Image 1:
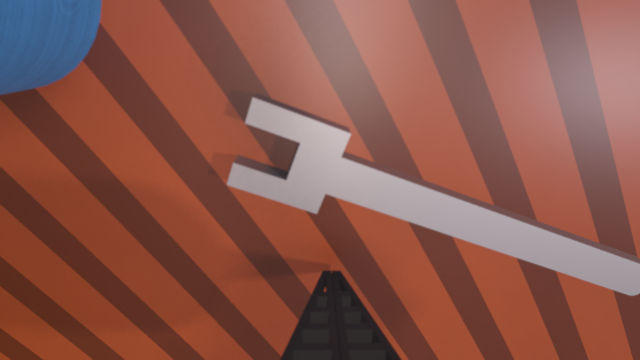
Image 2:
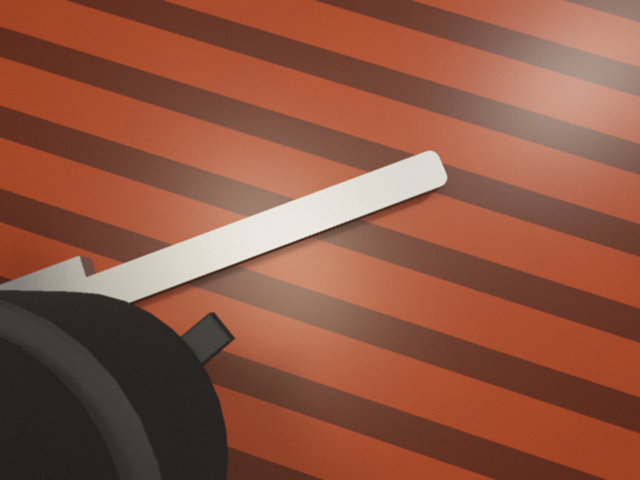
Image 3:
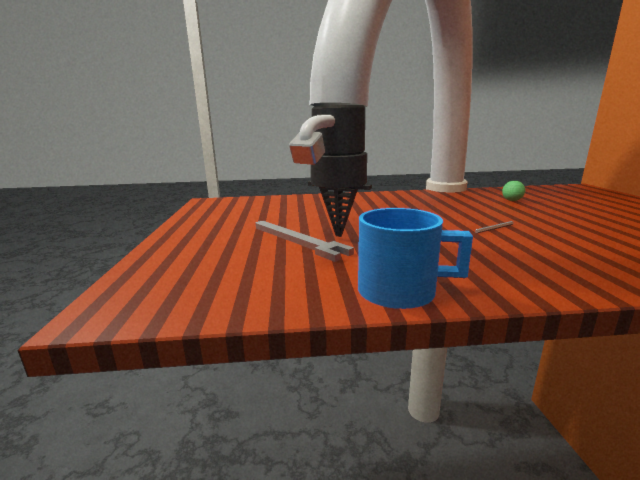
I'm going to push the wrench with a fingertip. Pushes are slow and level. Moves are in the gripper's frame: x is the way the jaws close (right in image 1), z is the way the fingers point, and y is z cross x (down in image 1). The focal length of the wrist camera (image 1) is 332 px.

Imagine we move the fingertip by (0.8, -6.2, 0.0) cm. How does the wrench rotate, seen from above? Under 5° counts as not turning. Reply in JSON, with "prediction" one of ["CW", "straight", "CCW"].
{"prediction": "CW"}

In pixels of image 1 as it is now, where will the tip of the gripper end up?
(358, 140)

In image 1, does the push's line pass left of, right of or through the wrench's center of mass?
Left of it

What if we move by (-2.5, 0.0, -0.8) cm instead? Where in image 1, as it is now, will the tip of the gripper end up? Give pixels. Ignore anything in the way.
(274, 286)

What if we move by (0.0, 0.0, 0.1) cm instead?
(331, 272)

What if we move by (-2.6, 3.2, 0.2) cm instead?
(276, 324)

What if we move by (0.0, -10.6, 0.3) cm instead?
(342, 9)
